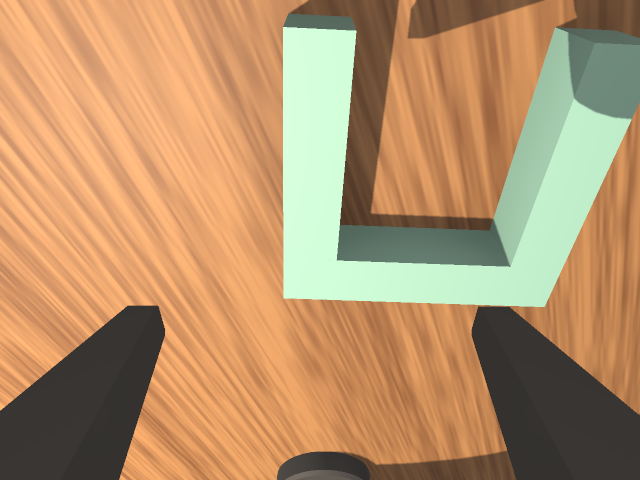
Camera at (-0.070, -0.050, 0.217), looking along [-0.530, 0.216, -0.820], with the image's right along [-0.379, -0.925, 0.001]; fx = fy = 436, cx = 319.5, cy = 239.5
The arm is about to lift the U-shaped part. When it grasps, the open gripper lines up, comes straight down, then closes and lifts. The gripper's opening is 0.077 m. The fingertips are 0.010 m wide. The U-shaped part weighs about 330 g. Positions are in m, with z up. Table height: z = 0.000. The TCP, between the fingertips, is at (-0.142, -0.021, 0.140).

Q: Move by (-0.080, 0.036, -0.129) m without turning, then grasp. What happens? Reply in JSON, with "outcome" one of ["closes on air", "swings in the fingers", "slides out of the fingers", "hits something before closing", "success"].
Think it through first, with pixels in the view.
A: Open fingertips: (250, 268) and (378, 268)
Their height above the table: 0.011 m
Way in: a finger hits the U-shaped part at (383, 288).
Answer: {"outcome": "hits something before closing"}
